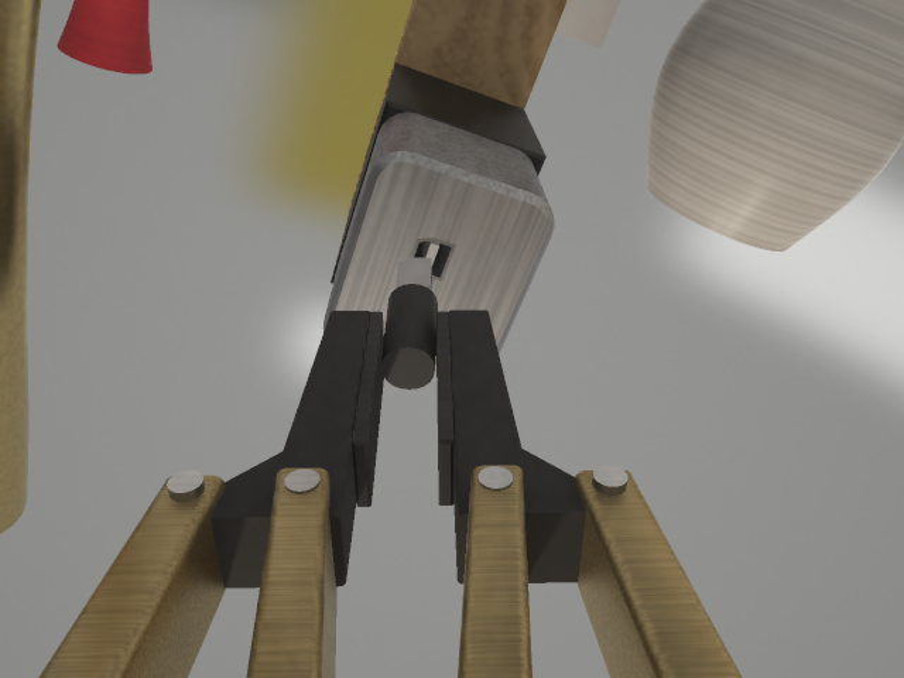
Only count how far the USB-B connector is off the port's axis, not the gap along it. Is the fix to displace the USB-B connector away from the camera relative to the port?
Yes
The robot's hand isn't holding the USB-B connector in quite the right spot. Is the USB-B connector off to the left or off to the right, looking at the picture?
It's off to the left.
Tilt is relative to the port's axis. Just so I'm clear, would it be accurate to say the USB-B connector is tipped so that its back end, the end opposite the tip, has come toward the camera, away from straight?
No
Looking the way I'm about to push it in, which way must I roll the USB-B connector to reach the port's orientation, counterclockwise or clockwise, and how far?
Clockwise, 19°.
